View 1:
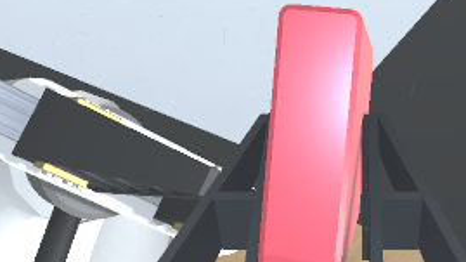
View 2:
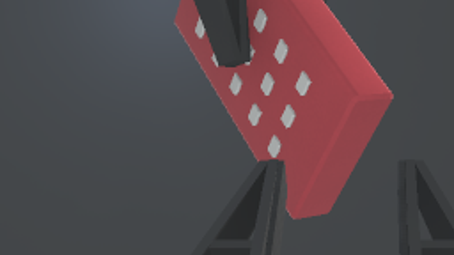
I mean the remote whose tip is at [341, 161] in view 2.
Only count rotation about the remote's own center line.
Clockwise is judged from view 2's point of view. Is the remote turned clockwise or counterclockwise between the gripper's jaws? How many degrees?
Counterclockwise, 5°
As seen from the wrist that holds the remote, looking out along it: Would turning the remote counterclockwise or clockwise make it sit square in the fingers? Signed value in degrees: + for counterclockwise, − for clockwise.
5
